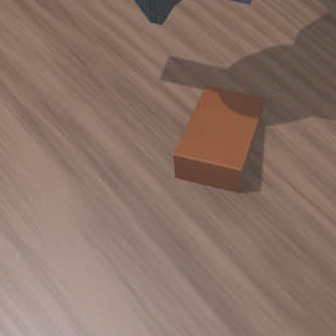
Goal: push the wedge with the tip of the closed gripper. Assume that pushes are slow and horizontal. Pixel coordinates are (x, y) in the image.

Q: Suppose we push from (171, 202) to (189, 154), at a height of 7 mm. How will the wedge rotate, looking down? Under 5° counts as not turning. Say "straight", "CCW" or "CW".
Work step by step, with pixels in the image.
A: In the image, it goes mostly up.
The center of mass is at (218, 143).
The push's line passes left of the center of mass.
Pushing up, left of the center of mass, turns it clockwise.
Answer: CW
